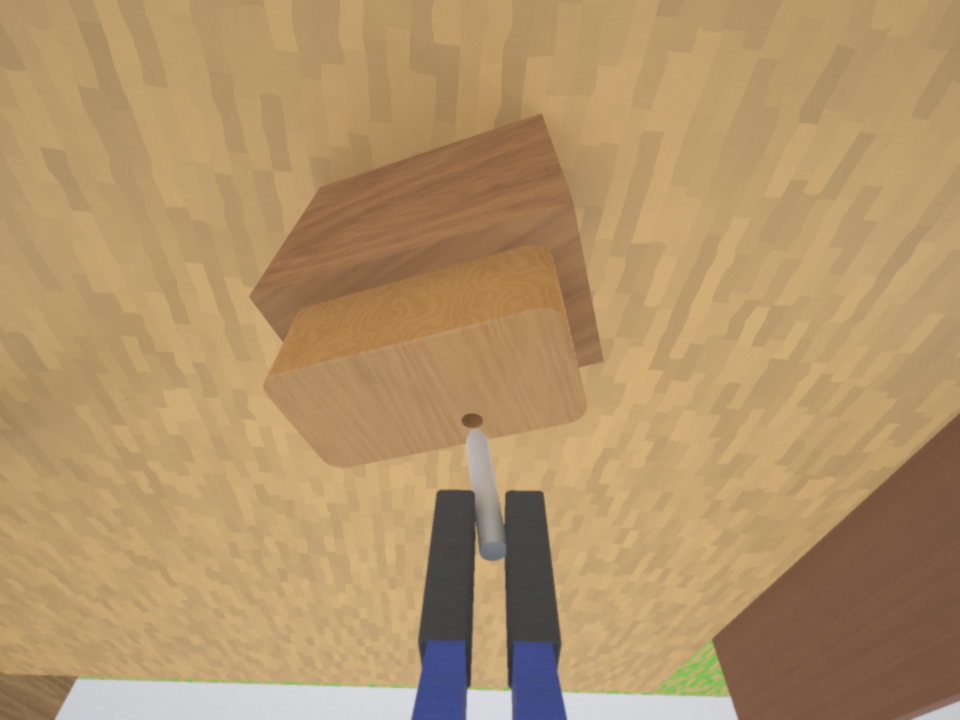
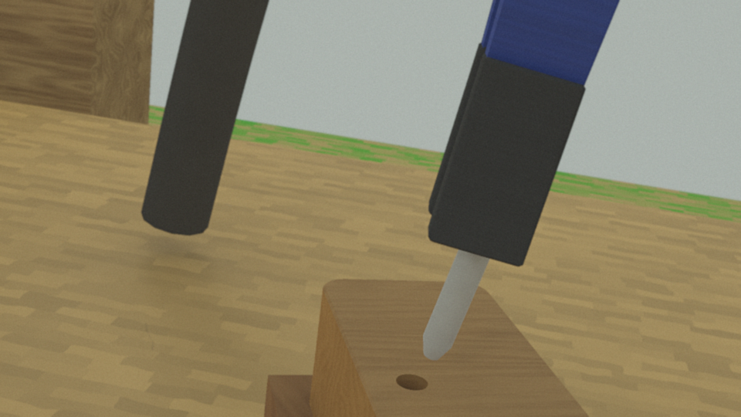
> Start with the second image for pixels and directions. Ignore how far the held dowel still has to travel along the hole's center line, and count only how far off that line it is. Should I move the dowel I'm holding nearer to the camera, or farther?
I should move it farther.
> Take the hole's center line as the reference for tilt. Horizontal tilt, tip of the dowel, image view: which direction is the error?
Left
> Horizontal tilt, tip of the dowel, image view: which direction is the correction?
Right
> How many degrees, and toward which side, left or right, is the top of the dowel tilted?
12 degrees, right
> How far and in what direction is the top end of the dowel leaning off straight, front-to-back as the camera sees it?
6° toward the camera
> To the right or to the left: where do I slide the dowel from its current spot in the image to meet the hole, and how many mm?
To the left, 3.3 mm
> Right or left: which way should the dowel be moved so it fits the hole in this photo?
left
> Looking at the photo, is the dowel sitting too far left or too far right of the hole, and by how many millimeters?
Too far right, 3.3 mm
